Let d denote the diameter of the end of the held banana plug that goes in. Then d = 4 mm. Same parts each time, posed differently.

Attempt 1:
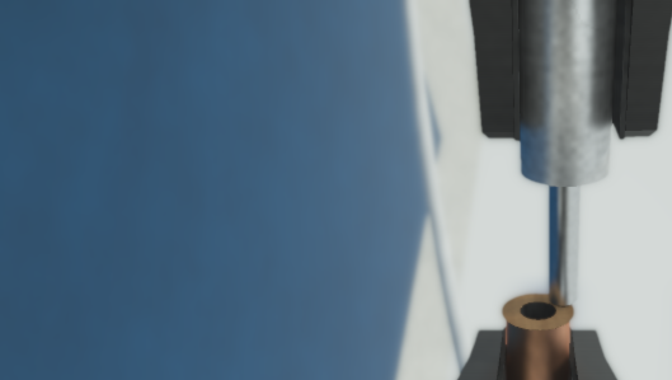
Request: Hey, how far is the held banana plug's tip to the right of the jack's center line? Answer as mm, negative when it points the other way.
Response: +3
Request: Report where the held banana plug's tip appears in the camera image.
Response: (563, 302)
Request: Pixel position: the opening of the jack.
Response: (538, 310)

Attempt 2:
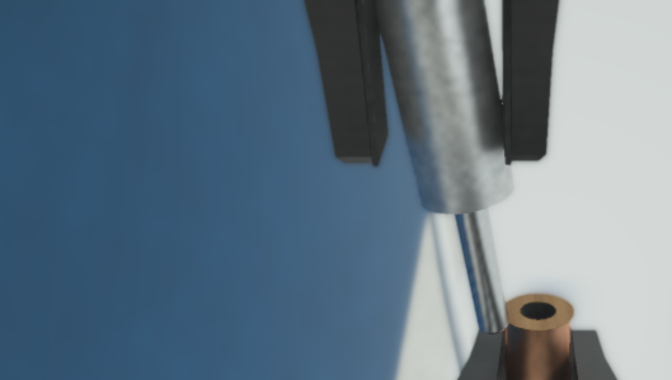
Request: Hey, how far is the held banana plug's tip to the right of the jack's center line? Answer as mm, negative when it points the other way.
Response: -6
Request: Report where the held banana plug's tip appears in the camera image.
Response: (494, 327)
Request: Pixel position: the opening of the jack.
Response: (538, 310)

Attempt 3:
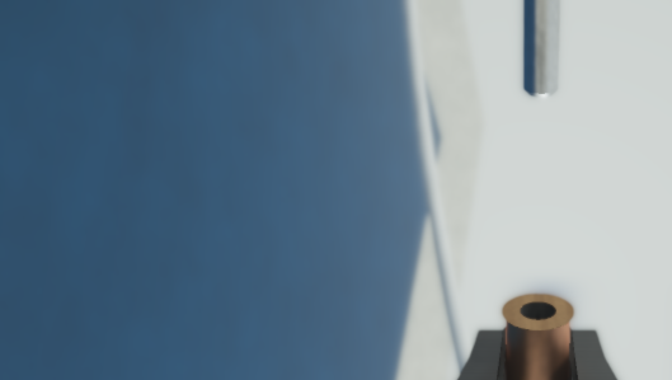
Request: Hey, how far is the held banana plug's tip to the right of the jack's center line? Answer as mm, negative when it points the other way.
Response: 0
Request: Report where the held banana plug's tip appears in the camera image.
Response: (540, 94)
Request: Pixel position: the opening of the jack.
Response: (538, 310)

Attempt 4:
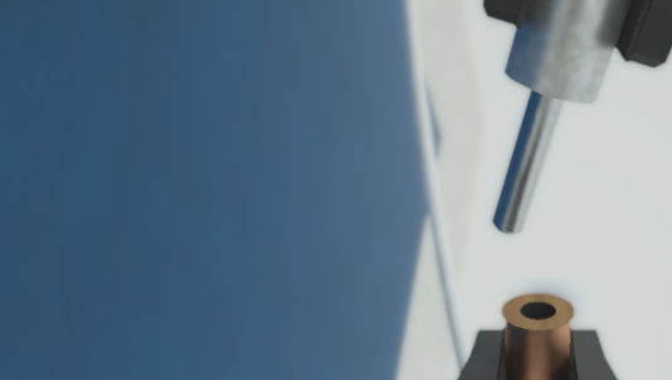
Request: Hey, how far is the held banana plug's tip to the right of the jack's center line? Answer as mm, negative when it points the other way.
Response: -4
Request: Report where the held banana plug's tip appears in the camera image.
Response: (506, 229)
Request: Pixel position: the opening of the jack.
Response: (538, 310)

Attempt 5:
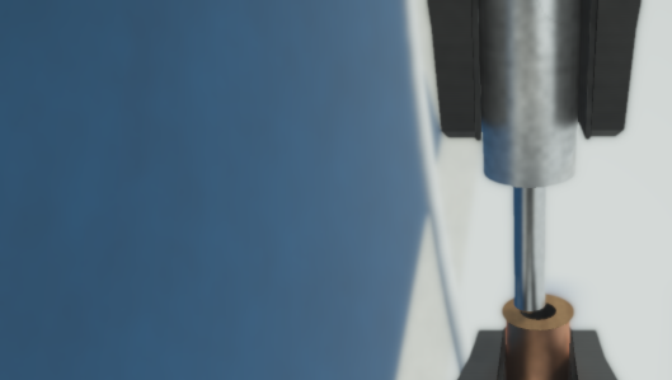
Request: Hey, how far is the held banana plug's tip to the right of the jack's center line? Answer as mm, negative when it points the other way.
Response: -1
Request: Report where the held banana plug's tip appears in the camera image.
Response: (529, 307)
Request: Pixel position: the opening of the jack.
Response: (538, 310)
